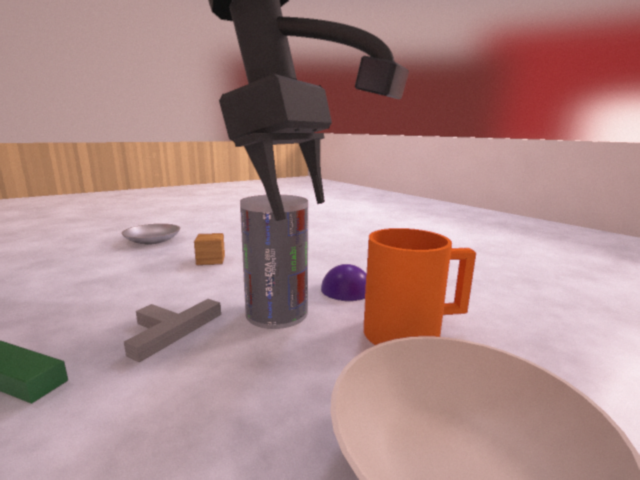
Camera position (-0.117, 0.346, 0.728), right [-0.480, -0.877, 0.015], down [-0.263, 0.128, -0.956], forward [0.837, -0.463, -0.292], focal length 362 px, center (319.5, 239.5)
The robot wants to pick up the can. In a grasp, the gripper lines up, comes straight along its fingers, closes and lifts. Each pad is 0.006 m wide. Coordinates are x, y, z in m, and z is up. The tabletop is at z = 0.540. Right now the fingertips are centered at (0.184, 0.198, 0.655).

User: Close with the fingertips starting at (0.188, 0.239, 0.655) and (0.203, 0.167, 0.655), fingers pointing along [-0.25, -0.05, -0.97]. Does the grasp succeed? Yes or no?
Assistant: No
